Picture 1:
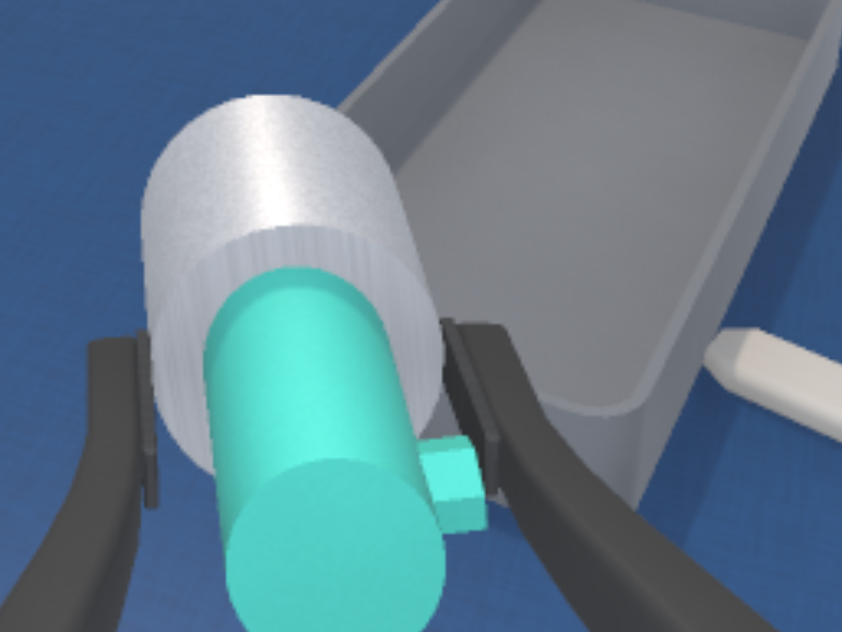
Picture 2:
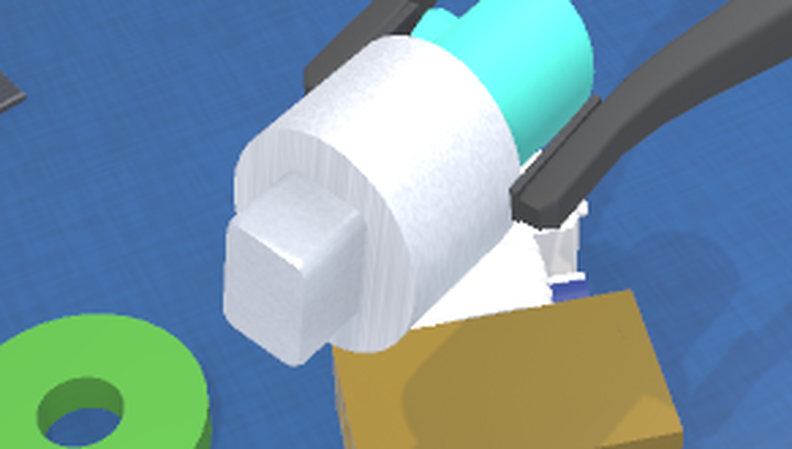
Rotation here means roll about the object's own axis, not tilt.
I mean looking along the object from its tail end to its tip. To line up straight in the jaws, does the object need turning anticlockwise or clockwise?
Clockwise
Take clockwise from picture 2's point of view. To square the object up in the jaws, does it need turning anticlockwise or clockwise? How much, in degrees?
Anticlockwise, 6°
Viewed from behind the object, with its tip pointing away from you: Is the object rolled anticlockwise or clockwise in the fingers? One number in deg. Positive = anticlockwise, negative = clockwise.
6
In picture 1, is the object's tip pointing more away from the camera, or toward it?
Away
